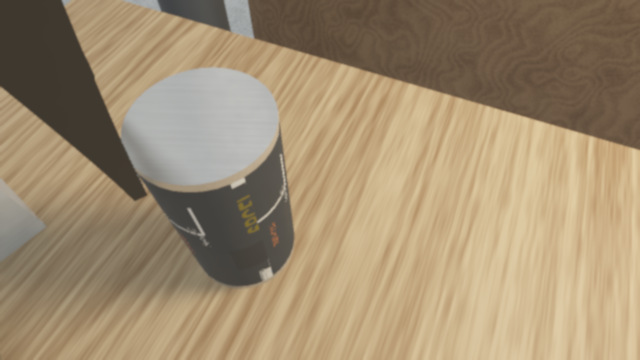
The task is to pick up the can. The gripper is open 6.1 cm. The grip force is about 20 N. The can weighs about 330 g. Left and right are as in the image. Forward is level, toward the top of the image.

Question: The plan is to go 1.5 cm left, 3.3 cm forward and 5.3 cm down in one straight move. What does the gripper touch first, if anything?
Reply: The can
